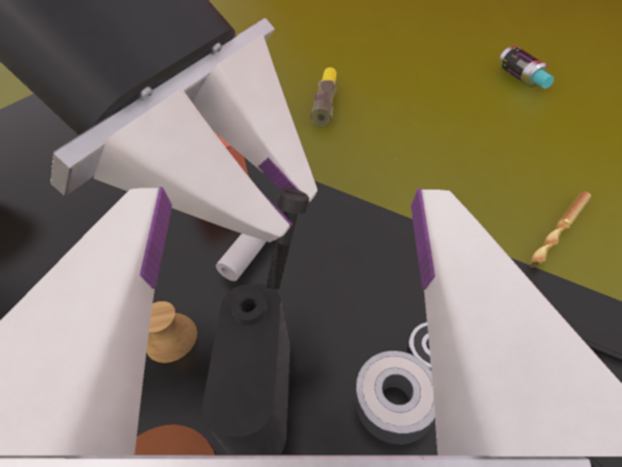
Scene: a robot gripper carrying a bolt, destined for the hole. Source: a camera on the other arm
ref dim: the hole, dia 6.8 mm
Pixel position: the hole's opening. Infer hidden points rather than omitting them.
(248, 304)

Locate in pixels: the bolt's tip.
(272, 286)

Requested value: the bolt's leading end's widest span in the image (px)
14

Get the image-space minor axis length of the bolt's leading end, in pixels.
8

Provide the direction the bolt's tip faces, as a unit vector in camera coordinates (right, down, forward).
[-0.24, 0.88, 0.40]

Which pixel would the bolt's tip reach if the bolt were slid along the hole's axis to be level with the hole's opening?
(274, 294)

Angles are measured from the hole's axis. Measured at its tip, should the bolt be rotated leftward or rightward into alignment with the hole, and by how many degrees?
Rightward, 23.2°

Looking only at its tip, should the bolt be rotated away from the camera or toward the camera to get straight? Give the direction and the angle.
Away from the camera, 17.0°

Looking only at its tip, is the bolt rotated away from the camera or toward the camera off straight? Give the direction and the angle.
Toward the camera, 17.0°
